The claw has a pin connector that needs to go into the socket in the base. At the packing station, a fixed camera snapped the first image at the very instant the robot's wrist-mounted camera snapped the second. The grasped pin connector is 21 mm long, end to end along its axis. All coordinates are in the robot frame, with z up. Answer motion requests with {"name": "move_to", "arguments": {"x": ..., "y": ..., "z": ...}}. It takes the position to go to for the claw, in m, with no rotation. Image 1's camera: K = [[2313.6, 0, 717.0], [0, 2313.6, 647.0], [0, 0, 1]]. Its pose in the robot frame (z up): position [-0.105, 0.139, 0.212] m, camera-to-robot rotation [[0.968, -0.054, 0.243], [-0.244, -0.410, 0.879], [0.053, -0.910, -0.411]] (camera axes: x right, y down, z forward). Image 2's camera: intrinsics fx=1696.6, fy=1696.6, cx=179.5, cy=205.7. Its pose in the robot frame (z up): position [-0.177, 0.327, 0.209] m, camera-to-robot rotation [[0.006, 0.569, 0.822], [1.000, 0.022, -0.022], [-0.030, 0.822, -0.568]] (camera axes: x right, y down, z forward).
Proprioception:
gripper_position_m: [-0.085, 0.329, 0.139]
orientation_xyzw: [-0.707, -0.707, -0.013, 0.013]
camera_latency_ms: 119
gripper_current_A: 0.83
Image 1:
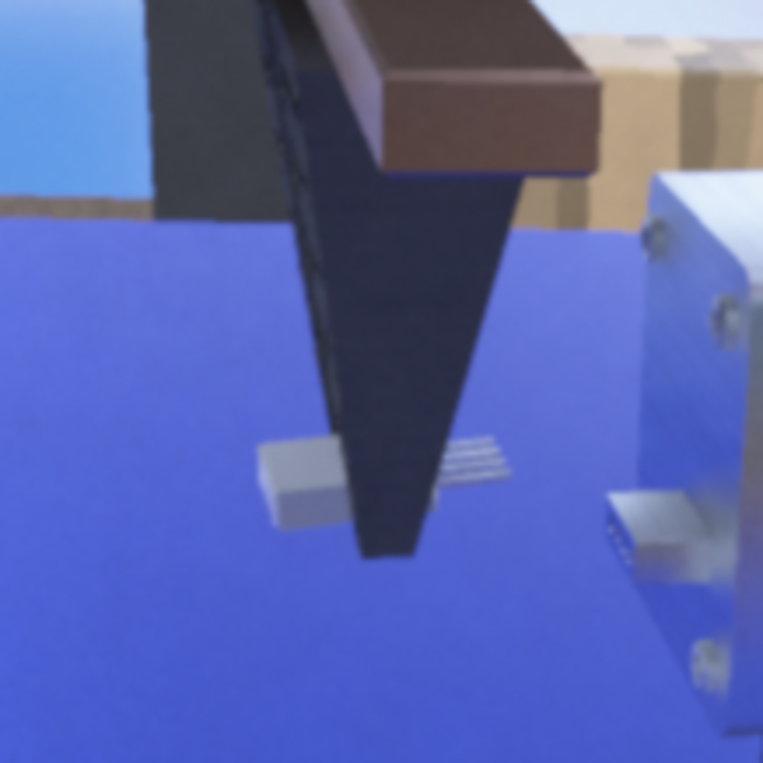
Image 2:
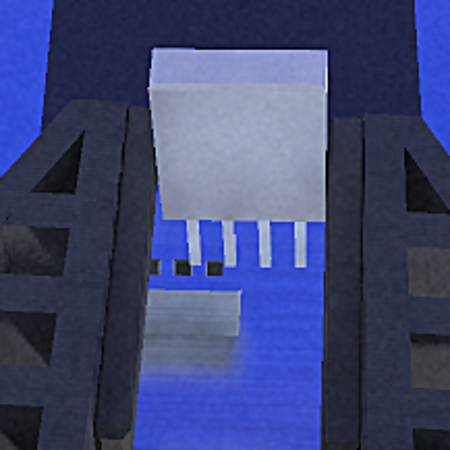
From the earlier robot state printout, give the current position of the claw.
[-0.085, 0.329, 0.139]
